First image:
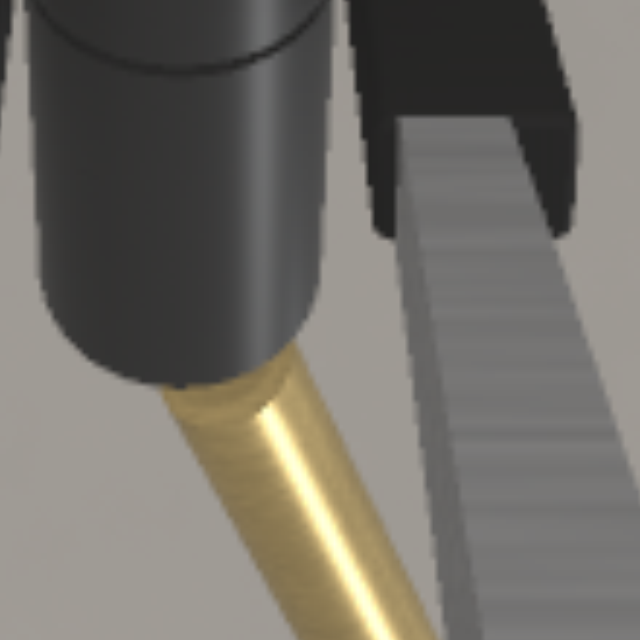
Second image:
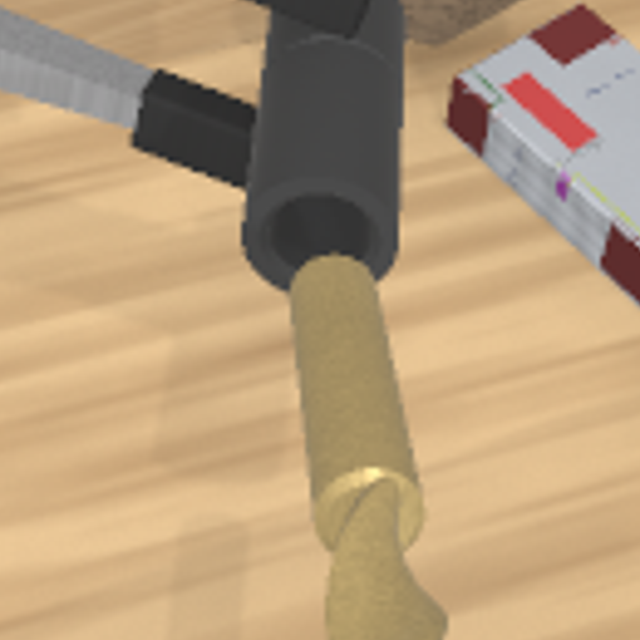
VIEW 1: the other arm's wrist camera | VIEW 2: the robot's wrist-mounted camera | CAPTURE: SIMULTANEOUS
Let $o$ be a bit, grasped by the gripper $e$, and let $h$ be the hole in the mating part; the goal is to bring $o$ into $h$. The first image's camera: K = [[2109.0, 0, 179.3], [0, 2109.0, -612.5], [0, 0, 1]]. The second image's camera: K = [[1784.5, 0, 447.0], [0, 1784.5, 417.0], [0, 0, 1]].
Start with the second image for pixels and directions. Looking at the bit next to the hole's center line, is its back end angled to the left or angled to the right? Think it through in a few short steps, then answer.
Leading end at (332, 291)
50 mm back along its center line: (370, 521)
If it were straight, that would be at (309, 636)
The difference has a component of 50.9 px to the right
At about 10.83 px/mm, that's 50.9 / 10.83 = 4.7 mm
Its back end leans asin(4.7 / 50) = 5° that way, so its leading end points to the left
Answer: right
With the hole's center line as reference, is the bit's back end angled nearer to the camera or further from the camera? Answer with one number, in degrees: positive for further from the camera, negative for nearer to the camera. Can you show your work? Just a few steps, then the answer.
If it were straight, the bit would be seen about 41° from end-on
It's seen about 25° from end-on
Its back end leans 41 - 25 = 16° nearer to the camera, so its leading end points further from the camera
Answer: -16
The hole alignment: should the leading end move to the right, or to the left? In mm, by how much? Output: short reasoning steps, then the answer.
Leading end at (332, 291), hole at (320, 240)
Gap along the axis ≈ 12.3 mm
Pushed straight in, it lands at (337, 225)
Its miss has a component of 16.1 px to the right
Scale that way ≈ 8.36 px/mm
Offset = 16.1 / 8.36 = 1.9 mm
Answer: left, 1.9 mm
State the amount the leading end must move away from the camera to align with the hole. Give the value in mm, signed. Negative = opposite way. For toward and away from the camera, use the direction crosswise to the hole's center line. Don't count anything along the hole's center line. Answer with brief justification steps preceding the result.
The second image: leading end at (332, 291), hole at (320, 240)
The first image: leading end at (220, 351), hole at (179, 258)
Let g be the gap along the axis, d the offset away from the second image's camera, and s the offset to the right in the second image
s ≈ 1.9 mm
In the second image it looks 5.7 mm out along the axis: 0.63 g + 0.78 d - 0.01 s = 5.7
In the first image it looks 2.9 mm across the axis (right is positive): -0.98 d + 0.19 s = 2.9
Solving: g = 12.3 mm, d = -2.6 mm
Answer: 2.6
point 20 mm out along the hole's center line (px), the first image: (179, 434)
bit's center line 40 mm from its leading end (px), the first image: (361, 623)
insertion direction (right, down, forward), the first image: [0.00, -0.85, -0.52]
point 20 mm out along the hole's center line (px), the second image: (311, 352)
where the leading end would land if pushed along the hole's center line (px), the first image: (221, 240)
